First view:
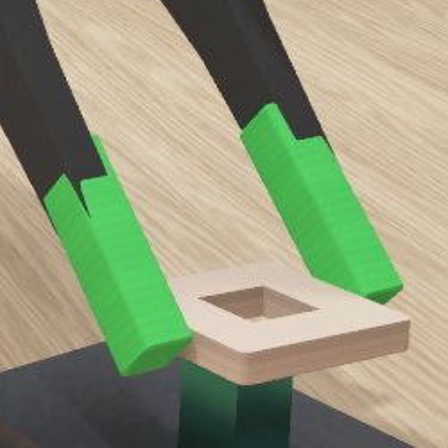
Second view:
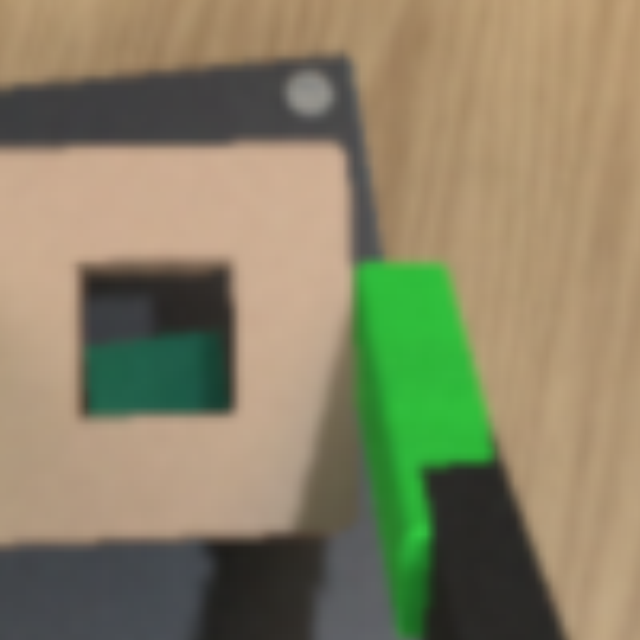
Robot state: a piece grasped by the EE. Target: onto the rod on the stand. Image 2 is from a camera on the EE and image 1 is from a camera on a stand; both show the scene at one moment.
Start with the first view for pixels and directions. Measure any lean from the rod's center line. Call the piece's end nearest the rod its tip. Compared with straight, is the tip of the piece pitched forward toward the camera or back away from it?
The tip is pitched forward toward the camera.
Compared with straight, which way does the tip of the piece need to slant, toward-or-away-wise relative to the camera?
Away from the camera
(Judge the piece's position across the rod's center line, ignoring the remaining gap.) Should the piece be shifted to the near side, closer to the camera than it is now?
No
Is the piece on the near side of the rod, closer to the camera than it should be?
Yes
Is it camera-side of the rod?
Yes.
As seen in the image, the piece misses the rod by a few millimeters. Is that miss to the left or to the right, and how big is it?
To the right, 3.1 mm
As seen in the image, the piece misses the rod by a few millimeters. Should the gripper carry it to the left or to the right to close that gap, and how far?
To the left, 3.1 mm
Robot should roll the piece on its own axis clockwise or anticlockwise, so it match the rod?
anticlockwise
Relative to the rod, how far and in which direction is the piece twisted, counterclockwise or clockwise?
It's twisted 6° clockwise.
